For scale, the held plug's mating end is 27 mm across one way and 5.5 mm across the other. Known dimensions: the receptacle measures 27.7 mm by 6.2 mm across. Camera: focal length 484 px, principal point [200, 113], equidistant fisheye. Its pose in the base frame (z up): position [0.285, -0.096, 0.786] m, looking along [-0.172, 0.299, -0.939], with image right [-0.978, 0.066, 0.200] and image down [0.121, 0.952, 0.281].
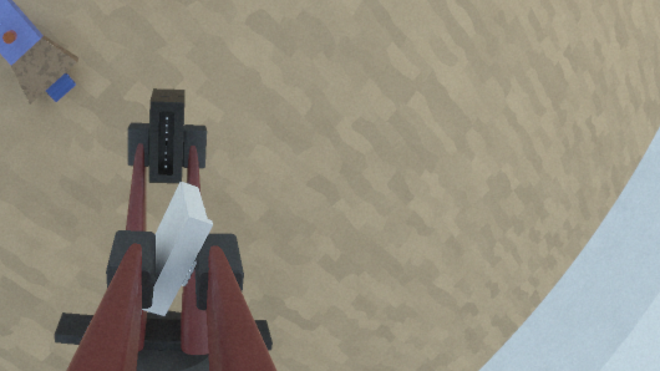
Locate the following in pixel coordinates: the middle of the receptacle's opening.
[166, 144]
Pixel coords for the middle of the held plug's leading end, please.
[169, 225]
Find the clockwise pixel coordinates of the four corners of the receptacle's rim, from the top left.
[159, 111], [174, 111], [172, 175], [158, 174]
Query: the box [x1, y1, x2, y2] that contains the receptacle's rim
[158, 111, 174, 175]
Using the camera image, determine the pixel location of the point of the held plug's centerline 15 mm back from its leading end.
[173, 254]
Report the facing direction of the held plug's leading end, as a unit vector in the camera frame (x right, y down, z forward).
[-0.12, -0.28, 0.95]
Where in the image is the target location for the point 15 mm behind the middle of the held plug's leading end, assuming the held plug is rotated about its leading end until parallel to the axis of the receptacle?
[168, 254]
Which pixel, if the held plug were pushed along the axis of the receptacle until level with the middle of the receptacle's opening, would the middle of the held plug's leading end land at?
[174, 141]
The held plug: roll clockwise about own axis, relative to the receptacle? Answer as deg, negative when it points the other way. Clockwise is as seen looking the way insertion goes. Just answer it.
22
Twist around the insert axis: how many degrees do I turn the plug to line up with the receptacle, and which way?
22°, counterclockwise
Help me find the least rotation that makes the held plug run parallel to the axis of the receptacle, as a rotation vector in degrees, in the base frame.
[1, 5, 0]
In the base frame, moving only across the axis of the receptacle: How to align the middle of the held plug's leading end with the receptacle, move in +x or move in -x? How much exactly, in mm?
+x, 3.4 mm
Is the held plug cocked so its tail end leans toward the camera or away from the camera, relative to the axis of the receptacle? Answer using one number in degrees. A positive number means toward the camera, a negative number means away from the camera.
0
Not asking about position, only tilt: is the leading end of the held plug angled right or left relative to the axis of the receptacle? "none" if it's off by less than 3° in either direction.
left
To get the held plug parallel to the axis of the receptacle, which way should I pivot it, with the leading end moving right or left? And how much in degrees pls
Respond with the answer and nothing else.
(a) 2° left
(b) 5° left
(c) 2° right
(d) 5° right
d
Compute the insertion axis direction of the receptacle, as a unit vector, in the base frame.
[-0.17, 0.03, -0.99]
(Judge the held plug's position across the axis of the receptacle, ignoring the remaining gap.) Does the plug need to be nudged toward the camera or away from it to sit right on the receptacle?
Away from it
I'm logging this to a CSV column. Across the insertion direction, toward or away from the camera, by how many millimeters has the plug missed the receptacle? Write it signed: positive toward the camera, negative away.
1.3
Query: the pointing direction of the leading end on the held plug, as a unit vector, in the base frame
[-0.08, 0.01, -1.00]
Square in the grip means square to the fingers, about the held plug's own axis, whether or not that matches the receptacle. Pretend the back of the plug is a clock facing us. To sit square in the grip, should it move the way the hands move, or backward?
It should move backward, 22°.
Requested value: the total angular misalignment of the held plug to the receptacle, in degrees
5°
